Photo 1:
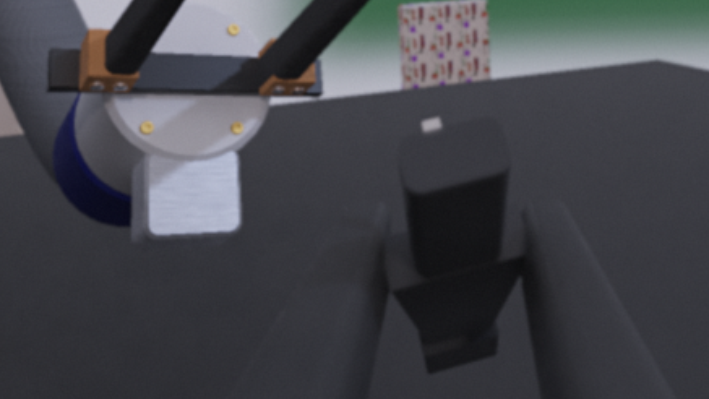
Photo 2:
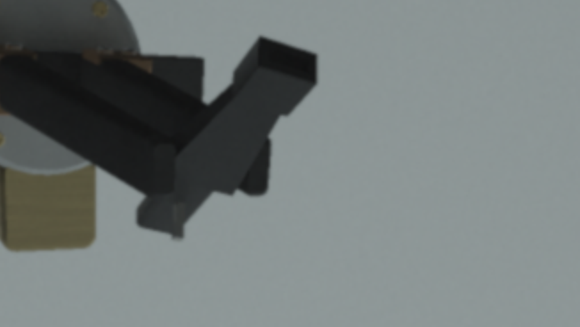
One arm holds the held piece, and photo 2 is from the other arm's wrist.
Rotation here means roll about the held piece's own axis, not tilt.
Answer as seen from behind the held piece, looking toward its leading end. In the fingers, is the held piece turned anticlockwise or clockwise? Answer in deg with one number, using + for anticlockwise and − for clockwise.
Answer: +15

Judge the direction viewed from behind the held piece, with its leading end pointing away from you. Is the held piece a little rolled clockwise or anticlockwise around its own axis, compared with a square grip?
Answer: anticlockwise

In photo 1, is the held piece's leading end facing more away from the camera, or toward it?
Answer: away
